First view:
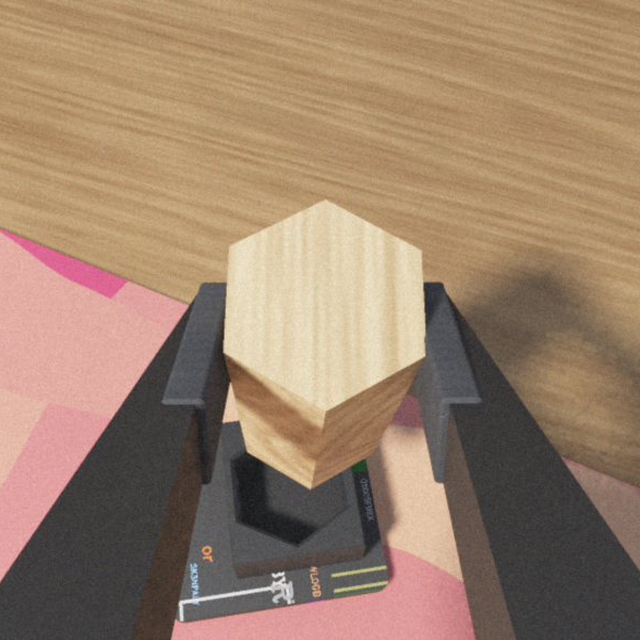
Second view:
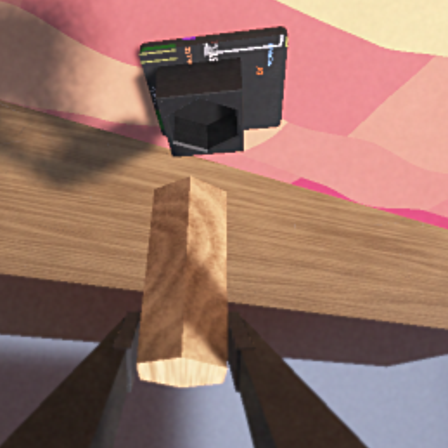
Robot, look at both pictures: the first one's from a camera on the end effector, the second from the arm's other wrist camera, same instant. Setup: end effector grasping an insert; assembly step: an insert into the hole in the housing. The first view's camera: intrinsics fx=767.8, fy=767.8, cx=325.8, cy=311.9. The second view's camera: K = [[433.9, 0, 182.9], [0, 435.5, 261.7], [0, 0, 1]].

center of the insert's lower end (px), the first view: (310, 416)
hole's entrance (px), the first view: (289, 481)
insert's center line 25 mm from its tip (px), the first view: (314, 389)
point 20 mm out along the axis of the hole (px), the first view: (287, 458)
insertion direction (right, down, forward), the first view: [-0.01, 0.50, 0.87]
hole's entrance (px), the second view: (203, 127)
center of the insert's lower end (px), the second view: (189, 203)
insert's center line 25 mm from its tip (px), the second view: (187, 251)
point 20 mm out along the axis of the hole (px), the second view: (203, 163)
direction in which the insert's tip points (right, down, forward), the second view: [0.04, -0.86, 0.52]
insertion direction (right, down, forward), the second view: [0.01, -0.92, 0.39]
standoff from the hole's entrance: 38.0 mm
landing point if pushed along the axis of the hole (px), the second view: (190, 133)
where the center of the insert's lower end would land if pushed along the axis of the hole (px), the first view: (311, 466)

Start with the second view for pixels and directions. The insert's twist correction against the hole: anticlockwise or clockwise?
The twist correction is anticlockwise.

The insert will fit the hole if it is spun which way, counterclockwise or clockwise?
counterclockwise

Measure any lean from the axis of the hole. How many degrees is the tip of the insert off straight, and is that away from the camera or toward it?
8°, away from the camera

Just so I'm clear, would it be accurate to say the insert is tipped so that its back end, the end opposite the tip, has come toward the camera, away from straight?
Yes

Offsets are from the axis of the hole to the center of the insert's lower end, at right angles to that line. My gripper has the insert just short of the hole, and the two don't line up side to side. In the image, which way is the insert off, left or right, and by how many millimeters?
Left, 6.3 mm

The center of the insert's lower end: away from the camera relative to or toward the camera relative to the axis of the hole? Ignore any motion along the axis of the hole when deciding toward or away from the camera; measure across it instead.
away

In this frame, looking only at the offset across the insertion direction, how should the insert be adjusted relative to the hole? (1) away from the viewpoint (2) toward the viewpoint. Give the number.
2

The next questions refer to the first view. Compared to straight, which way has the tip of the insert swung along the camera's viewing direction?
Away from the camera

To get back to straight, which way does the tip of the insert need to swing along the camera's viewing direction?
Toward the camera

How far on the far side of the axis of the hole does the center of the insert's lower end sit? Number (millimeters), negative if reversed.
+4.1

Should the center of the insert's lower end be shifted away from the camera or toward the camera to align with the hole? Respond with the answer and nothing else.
toward
